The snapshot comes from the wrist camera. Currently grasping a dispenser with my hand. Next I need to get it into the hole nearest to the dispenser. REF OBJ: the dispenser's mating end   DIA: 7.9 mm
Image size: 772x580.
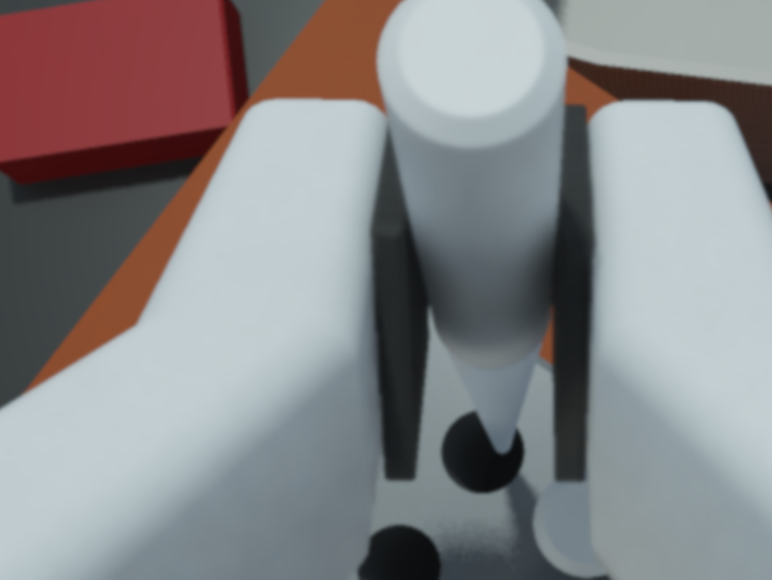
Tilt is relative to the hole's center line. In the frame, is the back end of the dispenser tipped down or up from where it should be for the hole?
up

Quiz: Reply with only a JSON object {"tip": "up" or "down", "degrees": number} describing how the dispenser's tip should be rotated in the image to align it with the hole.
{"tip": "up", "degrees": 6}

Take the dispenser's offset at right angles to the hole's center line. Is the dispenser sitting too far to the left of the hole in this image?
No

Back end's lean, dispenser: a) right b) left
a
